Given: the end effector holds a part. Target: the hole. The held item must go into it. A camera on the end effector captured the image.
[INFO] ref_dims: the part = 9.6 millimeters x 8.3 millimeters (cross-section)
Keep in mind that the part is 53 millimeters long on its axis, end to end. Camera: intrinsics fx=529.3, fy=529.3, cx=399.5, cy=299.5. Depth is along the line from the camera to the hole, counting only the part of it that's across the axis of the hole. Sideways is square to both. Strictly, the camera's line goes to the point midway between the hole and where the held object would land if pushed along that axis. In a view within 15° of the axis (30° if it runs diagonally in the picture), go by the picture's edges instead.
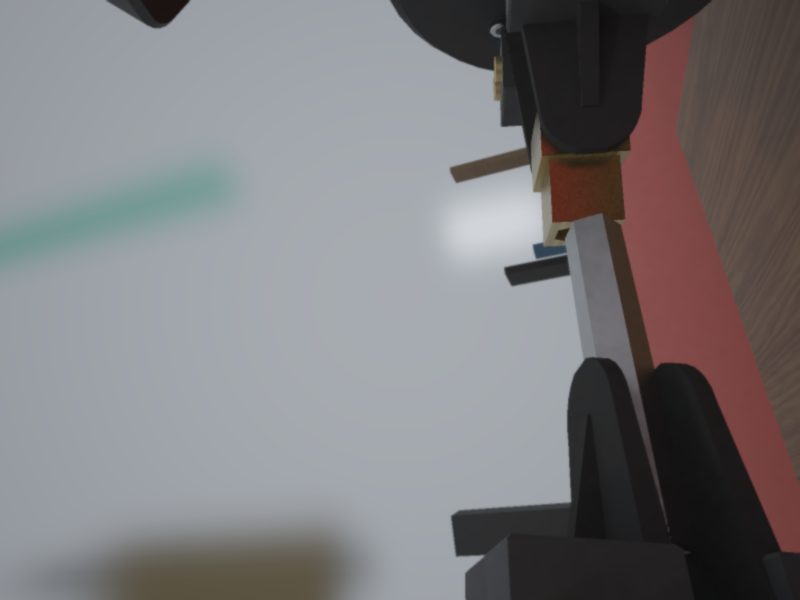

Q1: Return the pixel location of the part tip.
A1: [591, 229]
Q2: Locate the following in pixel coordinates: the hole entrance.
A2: [581, 234]
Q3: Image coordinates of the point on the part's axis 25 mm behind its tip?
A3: [615, 353]
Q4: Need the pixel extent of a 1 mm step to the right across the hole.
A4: 5.5
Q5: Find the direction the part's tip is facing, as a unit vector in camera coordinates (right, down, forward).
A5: [0.06, -0.83, 0.55]
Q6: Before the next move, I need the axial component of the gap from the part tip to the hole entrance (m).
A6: 0.0017 m
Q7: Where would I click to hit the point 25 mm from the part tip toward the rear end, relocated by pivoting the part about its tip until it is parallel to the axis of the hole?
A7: [601, 370]
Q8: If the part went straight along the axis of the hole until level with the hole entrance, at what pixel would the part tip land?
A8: [591, 220]
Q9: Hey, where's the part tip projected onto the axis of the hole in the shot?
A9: [581, 242]
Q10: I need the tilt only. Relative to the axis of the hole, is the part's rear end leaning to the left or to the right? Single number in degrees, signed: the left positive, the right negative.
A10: -5
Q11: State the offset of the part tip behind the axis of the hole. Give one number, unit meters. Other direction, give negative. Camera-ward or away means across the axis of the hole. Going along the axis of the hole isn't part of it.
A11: -0.0070
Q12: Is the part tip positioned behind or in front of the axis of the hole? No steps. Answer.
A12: in front
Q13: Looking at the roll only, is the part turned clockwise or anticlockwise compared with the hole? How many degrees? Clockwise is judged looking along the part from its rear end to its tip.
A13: clockwise, 10 degrees
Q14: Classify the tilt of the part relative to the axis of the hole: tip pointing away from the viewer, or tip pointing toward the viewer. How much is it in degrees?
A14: away, 21 degrees
